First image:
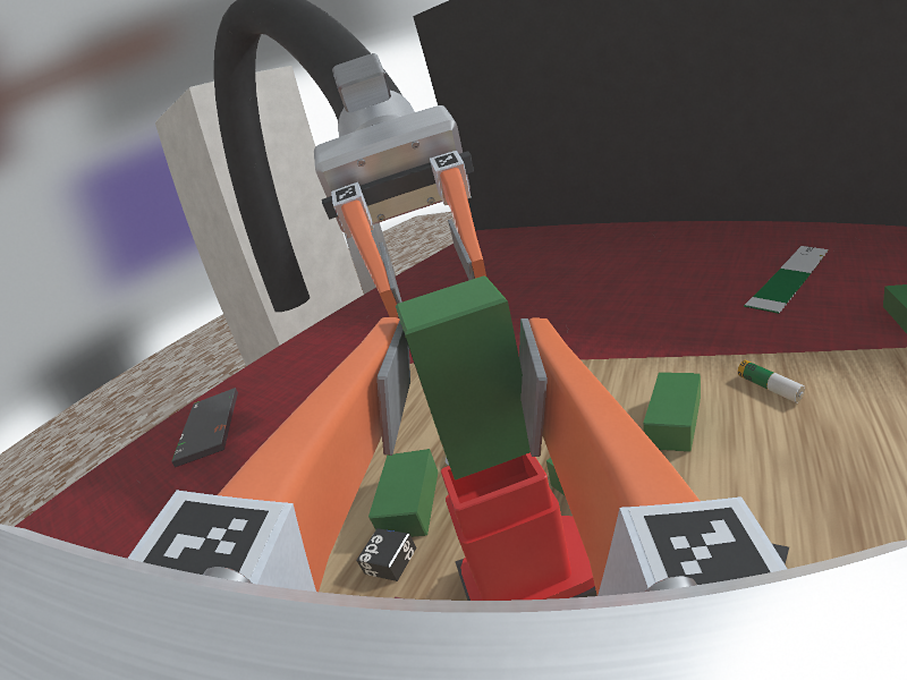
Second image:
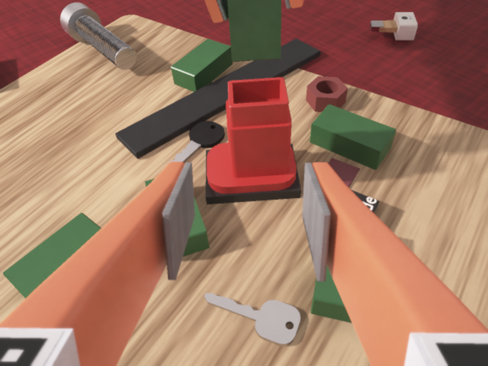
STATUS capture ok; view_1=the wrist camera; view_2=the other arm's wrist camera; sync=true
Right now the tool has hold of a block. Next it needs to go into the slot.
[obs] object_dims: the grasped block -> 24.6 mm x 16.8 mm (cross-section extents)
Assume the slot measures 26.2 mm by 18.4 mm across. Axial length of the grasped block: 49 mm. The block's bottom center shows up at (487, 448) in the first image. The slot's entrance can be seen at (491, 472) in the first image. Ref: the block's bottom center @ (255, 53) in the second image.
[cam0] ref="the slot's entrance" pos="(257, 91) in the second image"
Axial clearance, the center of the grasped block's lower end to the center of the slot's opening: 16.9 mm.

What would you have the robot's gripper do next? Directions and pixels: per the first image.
Tilt the block's back end 6 degrees away from the camera, pivoting on its bottom. Shift the block 1.0 mm left and 9.3 mm away from the camera. Then push it straight in.
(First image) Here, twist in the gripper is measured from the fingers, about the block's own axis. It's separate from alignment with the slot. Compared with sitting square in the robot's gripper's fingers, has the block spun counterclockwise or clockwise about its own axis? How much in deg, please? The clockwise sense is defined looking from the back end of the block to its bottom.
counterclockwise, 16 degrees
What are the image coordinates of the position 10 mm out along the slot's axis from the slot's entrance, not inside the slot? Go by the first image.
(484, 449)
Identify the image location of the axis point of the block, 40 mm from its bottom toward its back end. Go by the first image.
(456, 333)
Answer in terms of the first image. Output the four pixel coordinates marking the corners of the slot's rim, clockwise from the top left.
(447, 470), (519, 444), (538, 474), (460, 503)
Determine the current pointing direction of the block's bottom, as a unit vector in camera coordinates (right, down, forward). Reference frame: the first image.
[0.22, 0.84, 0.50]
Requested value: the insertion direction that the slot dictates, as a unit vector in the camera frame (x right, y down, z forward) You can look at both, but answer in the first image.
[0.25, 0.88, 0.41]
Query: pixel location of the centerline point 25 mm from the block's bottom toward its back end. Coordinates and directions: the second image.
(253, 4)
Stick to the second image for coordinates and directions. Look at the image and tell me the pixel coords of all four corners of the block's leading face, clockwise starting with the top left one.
(232, 48), (276, 45), (279, 58), (233, 61)
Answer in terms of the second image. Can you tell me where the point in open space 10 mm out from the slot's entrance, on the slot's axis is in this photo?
(256, 75)
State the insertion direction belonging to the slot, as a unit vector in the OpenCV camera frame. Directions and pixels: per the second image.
[0.04, 0.66, 0.75]
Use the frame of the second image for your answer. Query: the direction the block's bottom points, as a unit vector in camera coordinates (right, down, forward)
[0.05, 0.74, 0.67]
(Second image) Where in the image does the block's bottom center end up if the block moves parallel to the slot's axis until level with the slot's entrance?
(256, 81)
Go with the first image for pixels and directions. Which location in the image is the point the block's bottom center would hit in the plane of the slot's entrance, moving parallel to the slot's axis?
(499, 489)
